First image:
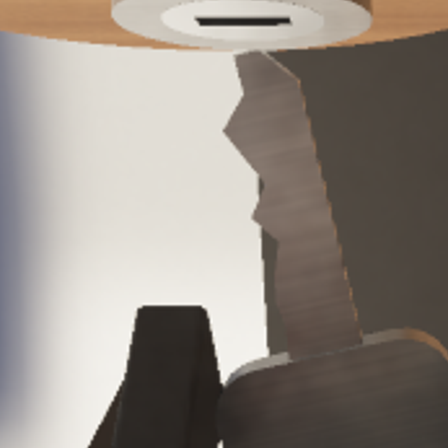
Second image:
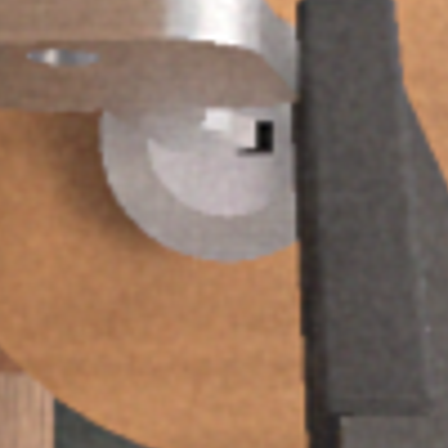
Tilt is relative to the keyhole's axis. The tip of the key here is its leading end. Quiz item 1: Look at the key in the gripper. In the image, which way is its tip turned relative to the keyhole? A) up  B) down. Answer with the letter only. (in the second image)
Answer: B

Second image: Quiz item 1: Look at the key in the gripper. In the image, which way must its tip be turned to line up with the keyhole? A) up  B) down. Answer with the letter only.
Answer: A

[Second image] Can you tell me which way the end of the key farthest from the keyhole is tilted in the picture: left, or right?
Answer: Left
